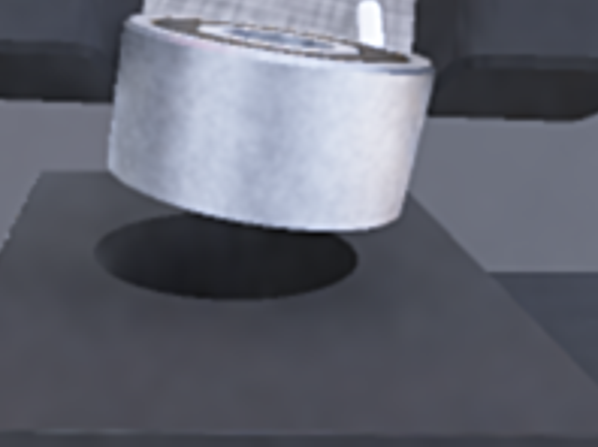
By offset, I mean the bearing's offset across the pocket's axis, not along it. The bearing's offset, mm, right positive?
2 mm

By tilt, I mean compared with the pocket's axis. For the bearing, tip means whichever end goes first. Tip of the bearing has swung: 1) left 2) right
1

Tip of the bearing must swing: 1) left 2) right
2

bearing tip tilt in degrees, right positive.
-8

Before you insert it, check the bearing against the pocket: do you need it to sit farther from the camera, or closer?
Farther
